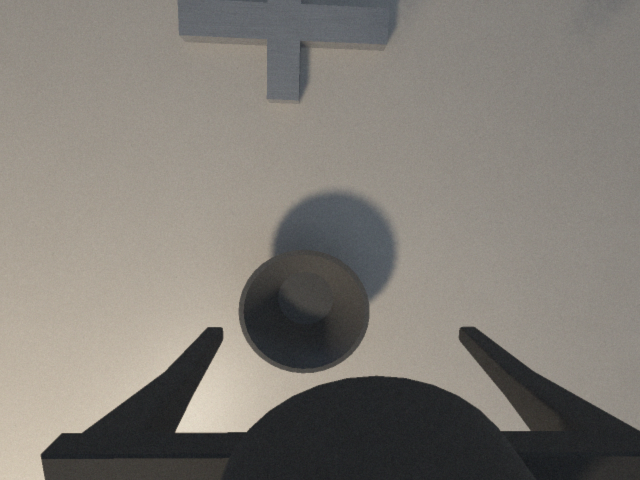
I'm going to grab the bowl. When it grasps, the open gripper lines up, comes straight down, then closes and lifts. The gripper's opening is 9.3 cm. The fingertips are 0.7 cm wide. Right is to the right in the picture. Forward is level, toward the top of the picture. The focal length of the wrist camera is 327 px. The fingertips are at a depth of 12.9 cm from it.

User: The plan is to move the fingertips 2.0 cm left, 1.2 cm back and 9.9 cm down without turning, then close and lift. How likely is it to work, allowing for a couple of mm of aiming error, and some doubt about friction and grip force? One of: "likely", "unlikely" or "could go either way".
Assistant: likely

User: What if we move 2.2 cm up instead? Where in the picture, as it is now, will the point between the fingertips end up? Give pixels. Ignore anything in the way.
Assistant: (346, 364)

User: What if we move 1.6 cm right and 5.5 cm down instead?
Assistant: (362, 287)

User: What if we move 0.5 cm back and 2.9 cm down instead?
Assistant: (336, 314)
